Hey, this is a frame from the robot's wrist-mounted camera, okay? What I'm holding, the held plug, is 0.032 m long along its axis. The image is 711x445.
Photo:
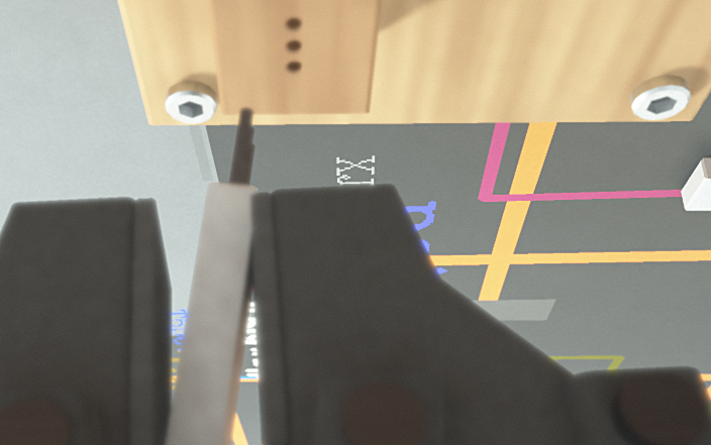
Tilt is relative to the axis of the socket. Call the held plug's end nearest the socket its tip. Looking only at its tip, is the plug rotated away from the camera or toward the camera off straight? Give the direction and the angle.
Toward the camera, 5°
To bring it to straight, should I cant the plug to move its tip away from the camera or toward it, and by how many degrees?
Tip away from the camera, 5°
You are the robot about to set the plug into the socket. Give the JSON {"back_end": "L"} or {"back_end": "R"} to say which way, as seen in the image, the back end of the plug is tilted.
{"back_end": "L"}
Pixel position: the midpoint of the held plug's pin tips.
(247, 129)
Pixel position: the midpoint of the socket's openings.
(294, 46)
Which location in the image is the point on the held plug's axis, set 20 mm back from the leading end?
(211, 373)
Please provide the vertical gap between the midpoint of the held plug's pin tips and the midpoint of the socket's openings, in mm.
8 mm
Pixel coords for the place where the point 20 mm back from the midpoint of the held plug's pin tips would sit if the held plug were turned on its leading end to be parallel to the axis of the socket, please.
(237, 367)
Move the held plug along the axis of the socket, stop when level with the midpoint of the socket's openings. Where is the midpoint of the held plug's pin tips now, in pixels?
(251, 47)
